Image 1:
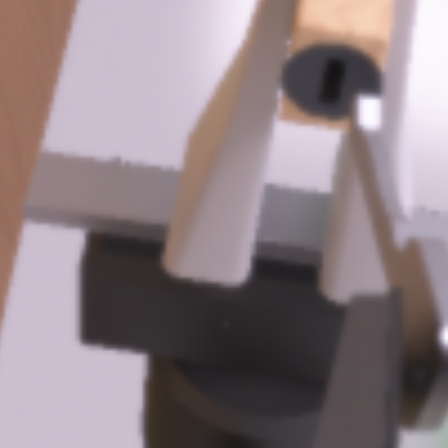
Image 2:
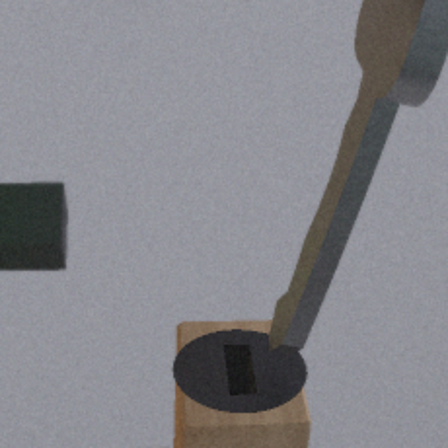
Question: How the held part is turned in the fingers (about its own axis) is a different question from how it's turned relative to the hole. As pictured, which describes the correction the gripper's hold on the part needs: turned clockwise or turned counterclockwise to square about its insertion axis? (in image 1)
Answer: It needs to be turned counterclockwise.
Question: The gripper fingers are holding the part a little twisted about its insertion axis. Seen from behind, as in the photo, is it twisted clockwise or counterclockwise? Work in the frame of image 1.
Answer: Clockwise
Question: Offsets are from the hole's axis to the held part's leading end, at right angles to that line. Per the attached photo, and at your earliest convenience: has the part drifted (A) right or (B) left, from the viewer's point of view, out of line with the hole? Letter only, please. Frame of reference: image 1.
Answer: A
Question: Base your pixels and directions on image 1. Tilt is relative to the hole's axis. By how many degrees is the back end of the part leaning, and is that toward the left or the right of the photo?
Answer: 14°, toward the right.
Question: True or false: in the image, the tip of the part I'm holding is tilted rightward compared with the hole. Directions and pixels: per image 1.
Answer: False
